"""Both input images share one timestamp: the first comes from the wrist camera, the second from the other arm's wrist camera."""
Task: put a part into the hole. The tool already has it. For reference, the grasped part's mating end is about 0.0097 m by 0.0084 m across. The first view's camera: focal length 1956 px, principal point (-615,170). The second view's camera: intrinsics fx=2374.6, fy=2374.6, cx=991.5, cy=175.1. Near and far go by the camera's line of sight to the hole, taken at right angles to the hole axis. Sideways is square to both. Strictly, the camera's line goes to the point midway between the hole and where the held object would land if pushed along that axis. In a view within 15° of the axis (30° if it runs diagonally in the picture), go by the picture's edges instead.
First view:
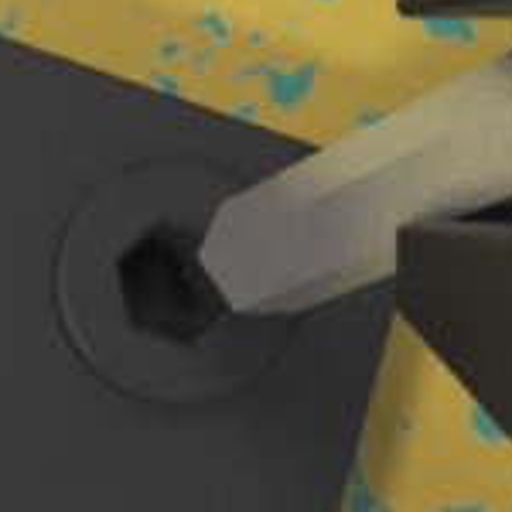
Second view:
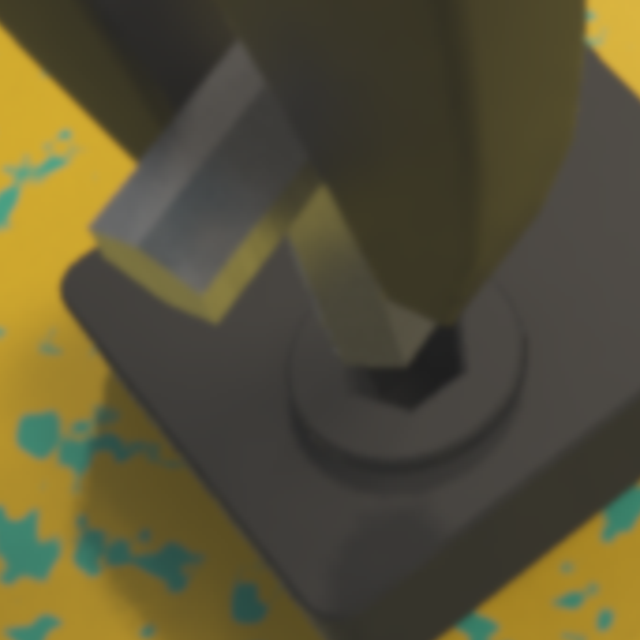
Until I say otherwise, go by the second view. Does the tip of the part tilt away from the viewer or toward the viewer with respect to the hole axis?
away

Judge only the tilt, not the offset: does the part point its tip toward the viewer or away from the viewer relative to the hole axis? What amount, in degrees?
away, 10.1°

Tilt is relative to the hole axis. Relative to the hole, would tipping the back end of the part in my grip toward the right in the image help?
No

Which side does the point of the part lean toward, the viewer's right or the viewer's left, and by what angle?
The viewer's left, 2.4°

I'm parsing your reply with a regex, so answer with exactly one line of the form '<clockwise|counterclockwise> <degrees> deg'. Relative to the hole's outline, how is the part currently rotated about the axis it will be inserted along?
counterclockwise 19.2 deg

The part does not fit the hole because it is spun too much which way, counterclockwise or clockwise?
counterclockwise

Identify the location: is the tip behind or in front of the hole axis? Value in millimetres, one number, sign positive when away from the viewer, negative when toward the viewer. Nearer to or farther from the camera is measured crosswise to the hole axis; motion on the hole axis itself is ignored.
-1.7

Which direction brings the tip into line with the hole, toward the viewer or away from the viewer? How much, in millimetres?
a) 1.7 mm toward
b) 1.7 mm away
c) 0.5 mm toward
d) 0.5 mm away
b
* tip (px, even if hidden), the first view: (253,259)
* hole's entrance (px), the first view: (180,282)
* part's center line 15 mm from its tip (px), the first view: (366,207)
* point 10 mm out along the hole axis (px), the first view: (238,274)
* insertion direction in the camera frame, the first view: [-0.04, 0.12, 0.99]
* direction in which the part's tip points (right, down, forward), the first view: [-0.10, 0.28, 0.95]
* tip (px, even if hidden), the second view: (379,318)
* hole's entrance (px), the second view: (404,354)
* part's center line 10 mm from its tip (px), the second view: (364,274)
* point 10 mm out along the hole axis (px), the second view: (377,297)
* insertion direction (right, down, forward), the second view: [0.01, 0.52, 0.86]
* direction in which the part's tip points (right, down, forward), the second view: [-0.12, 0.40, 0.91]
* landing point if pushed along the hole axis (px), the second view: (406,373)
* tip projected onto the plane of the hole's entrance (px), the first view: (196,268)

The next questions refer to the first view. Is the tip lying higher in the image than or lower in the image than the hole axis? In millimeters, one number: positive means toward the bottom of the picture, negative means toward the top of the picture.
-1.0

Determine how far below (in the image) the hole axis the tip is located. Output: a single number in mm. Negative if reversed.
-1.0

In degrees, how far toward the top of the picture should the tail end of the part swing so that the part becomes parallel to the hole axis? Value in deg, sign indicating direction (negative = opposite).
-9.3

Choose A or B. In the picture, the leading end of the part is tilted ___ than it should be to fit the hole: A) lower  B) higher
A
